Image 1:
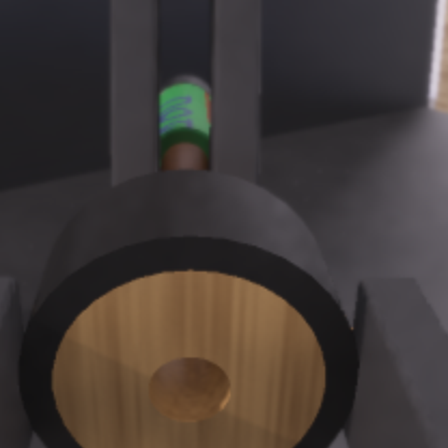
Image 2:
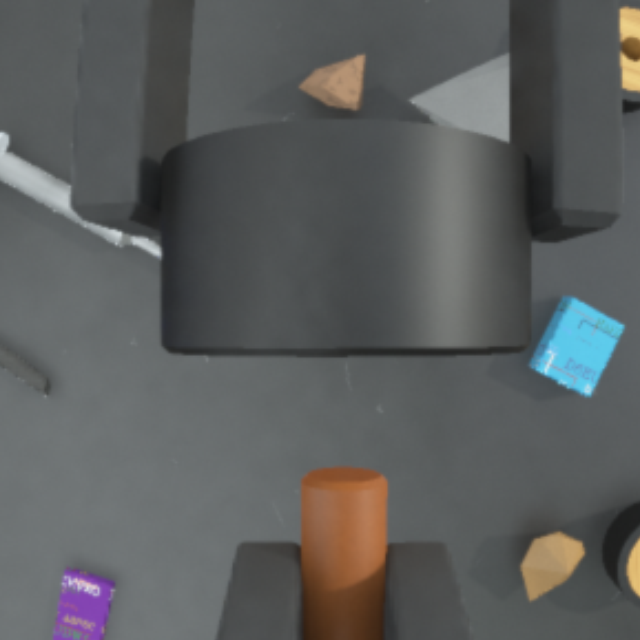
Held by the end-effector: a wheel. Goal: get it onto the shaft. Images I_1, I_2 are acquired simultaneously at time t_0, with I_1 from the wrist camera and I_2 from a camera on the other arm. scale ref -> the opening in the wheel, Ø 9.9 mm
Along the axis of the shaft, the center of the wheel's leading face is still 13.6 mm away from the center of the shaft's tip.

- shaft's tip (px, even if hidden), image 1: (185, 237)
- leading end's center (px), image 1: (185, 301)
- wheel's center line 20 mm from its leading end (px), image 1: (189, 386)
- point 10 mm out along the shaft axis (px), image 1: (186, 266)
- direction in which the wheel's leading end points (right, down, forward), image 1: [-0.08, -0.37, 0.93]
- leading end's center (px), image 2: (345, 348)
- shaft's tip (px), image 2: (344, 474)
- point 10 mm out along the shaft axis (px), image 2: (345, 383)
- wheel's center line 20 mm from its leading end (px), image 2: (346, 172)
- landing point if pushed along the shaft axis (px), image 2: (344, 467)
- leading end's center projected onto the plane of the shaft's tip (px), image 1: (185, 259)
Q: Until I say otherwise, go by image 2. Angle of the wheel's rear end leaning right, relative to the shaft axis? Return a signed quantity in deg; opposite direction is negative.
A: -1
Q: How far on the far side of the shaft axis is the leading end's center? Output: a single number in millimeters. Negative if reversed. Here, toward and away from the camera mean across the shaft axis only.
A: 4
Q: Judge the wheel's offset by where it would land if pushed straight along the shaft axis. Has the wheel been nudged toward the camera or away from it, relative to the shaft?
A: Away from it
